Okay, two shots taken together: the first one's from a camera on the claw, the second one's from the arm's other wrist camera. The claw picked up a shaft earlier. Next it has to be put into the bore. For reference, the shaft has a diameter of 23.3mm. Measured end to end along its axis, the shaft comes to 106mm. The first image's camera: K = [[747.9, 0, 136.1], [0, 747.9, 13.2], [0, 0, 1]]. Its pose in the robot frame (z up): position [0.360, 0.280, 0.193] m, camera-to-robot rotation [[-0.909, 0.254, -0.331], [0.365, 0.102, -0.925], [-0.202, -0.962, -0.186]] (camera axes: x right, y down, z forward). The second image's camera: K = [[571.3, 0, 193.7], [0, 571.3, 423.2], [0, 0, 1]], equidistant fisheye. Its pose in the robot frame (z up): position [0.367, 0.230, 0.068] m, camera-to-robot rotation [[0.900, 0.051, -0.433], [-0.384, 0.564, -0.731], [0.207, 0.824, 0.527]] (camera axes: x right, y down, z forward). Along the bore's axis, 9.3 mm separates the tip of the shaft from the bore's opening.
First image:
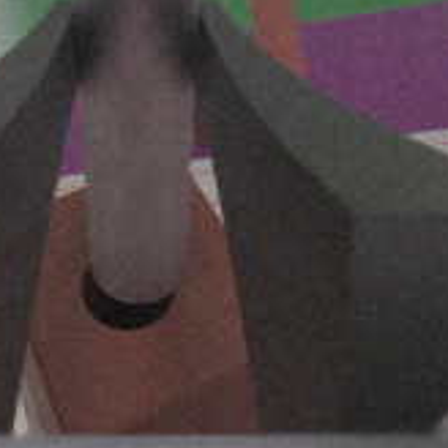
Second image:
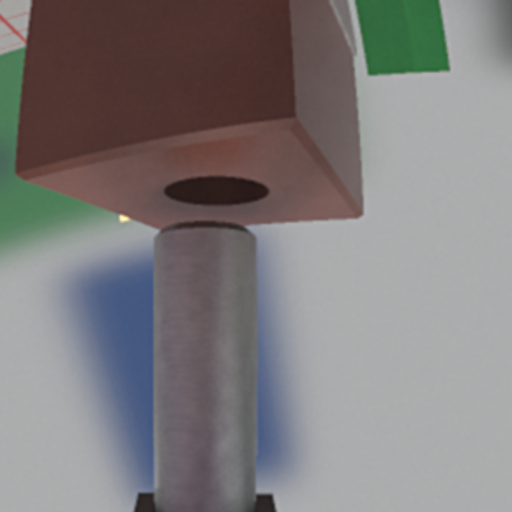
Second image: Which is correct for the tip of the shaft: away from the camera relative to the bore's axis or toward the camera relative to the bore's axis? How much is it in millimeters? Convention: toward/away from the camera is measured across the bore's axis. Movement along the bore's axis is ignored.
toward, 0.4 mm
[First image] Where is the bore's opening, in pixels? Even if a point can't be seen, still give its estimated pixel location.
[127, 286]
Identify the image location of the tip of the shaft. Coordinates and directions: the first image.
[138, 265]
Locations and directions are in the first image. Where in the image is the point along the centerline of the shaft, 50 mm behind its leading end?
[137, 122]
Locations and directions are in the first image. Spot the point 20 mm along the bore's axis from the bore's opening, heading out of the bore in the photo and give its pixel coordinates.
[127, 238]
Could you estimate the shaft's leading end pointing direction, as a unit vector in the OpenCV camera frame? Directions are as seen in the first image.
[0.01, 0.80, 0.60]
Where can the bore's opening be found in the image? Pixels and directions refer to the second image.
[216, 192]
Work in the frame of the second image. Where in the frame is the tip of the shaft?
[205, 230]
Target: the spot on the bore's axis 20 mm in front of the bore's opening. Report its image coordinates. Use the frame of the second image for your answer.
[216, 277]
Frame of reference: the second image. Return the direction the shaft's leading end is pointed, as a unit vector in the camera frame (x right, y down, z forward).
[0.00, -0.99, -0.12]
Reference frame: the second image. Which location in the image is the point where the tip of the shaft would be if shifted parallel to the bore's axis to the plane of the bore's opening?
[205, 191]
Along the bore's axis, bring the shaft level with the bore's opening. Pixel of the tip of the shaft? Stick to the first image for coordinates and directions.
[138, 287]
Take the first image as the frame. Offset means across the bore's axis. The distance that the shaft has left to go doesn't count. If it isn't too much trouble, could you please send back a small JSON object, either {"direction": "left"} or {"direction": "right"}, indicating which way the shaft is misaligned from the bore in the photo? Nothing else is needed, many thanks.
{"direction": "right"}
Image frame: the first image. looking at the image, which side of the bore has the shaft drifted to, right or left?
right
